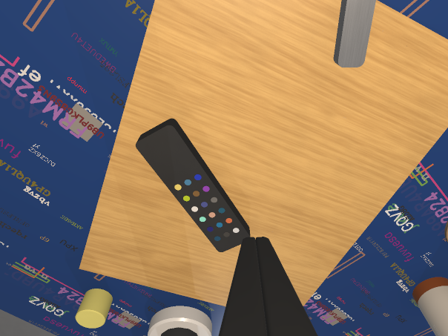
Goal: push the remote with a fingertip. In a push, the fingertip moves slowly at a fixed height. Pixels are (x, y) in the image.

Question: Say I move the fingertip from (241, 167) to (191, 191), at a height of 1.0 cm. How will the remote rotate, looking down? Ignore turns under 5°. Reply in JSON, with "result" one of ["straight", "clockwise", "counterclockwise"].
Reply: {"result": "counterclockwise"}
